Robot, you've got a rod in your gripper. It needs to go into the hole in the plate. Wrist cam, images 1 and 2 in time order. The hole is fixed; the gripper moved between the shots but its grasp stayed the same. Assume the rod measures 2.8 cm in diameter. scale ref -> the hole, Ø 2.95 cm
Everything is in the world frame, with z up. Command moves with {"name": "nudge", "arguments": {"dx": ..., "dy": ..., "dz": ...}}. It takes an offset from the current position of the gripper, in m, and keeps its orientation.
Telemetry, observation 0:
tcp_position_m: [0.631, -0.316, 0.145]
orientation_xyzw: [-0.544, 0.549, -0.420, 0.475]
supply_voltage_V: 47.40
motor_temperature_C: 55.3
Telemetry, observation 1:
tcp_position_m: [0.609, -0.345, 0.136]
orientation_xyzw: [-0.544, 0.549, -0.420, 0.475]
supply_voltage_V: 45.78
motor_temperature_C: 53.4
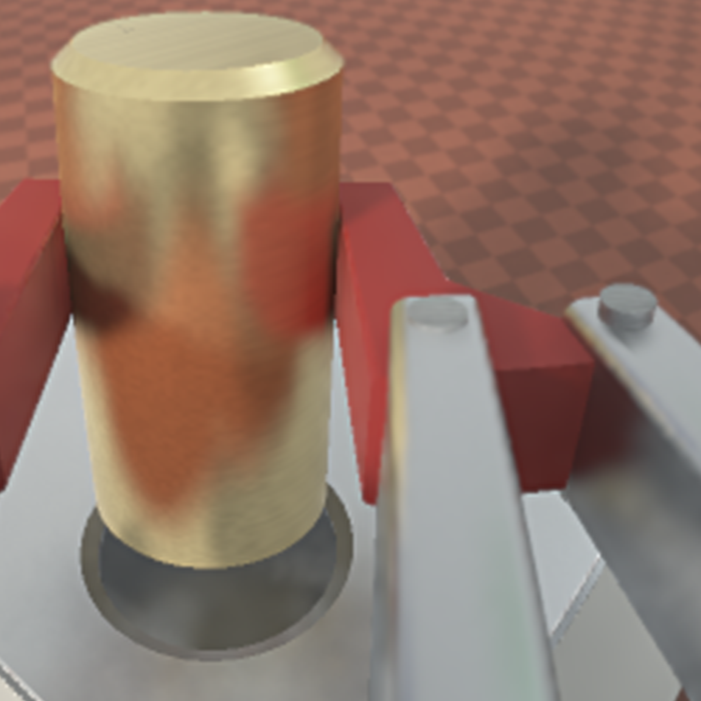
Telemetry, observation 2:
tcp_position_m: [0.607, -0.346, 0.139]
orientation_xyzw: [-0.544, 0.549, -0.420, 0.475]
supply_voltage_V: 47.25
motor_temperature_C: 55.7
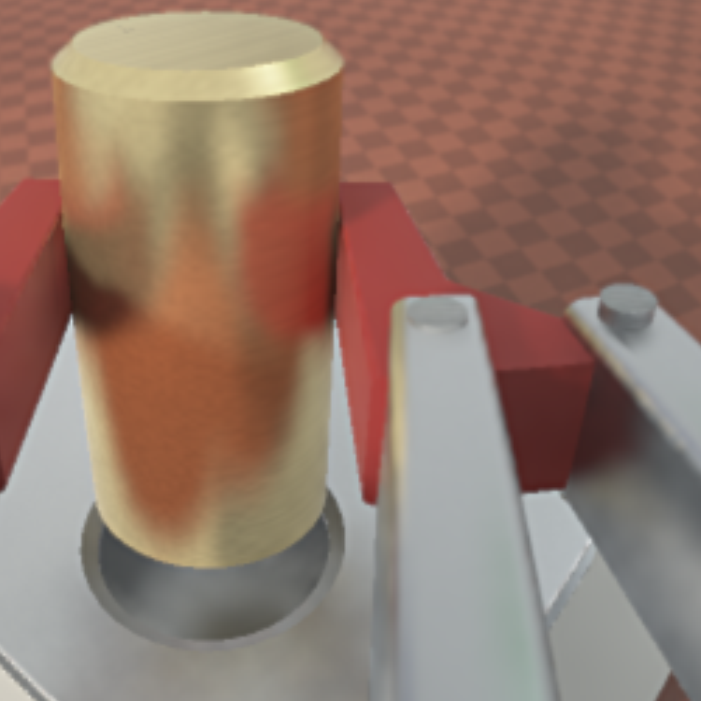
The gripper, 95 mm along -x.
{"name": "nudge", "arguments": {"dx": -0.095, "dy": 0.000, "dz": 0.000}}

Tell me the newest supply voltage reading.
47.25 V

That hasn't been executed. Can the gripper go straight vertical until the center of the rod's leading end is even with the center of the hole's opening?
{"name": "nudge", "arguments": {"dx": 0.000, "dy": 0.000, "dz": -0.006}}

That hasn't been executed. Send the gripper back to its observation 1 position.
{"name": "nudge", "arguments": {"dx": 0.002, "dy": 0.001, "dz": -0.003}}
